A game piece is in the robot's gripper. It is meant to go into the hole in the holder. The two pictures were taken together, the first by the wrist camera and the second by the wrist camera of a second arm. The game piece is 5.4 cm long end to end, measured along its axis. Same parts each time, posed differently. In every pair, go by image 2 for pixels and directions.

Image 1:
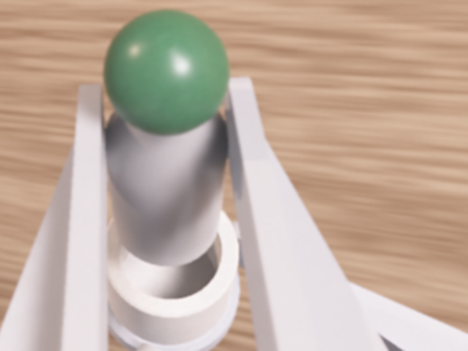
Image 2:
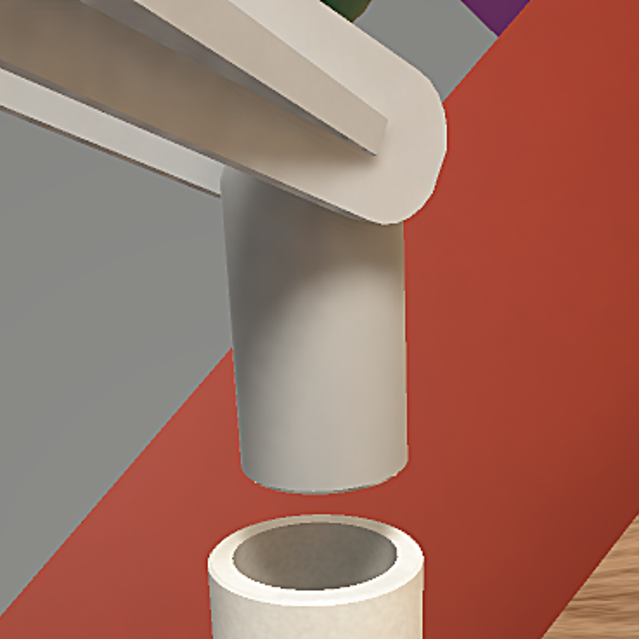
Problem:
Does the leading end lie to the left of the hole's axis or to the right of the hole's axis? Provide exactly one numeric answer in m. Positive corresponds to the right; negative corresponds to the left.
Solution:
0.0012
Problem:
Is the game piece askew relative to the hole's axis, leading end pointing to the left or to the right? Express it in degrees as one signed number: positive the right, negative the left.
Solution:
1.1
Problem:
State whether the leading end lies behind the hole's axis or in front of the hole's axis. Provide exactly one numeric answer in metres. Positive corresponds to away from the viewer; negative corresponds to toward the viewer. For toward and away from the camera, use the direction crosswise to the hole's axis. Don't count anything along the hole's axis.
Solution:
0.0019
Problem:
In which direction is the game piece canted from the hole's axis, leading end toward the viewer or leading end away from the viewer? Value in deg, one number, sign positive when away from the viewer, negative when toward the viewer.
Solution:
-0.3

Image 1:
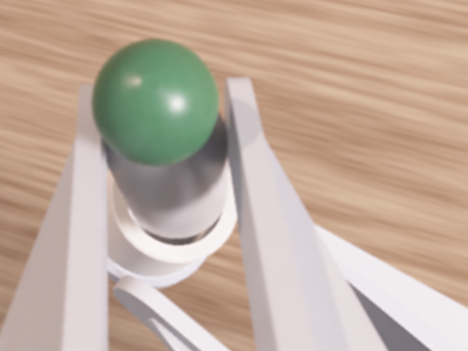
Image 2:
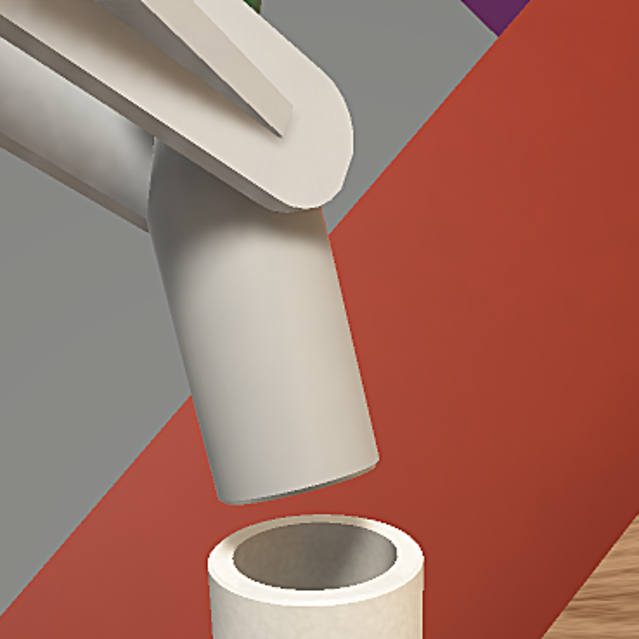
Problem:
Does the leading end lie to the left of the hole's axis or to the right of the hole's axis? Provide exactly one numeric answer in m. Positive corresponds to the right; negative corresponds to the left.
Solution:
-0.0013
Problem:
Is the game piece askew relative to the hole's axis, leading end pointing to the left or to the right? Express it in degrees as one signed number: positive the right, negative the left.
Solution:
11.7
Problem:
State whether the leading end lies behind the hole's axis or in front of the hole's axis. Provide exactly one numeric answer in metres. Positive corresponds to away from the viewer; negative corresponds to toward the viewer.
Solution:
0.0013
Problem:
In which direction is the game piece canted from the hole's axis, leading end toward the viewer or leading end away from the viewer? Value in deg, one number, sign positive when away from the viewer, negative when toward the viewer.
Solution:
-13.9

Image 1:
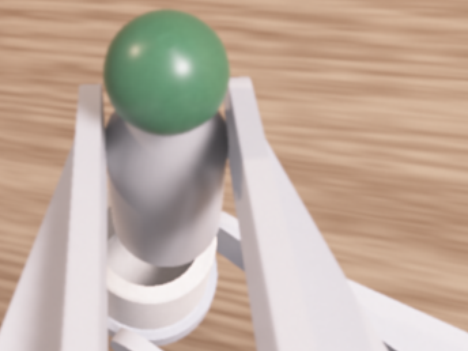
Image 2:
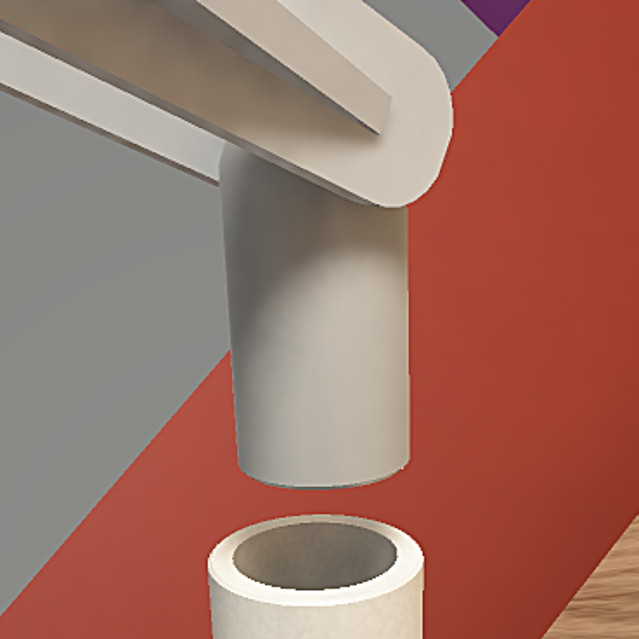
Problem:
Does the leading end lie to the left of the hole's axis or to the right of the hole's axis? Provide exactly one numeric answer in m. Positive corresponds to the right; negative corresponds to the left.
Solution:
0.0012
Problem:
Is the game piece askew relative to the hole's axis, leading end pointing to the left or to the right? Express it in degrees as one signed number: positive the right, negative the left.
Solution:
0.7
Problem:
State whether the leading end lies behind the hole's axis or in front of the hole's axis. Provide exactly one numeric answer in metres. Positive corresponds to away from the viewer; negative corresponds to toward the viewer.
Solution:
-0.0021
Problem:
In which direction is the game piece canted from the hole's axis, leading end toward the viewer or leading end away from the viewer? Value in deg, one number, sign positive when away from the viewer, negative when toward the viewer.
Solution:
-2.1
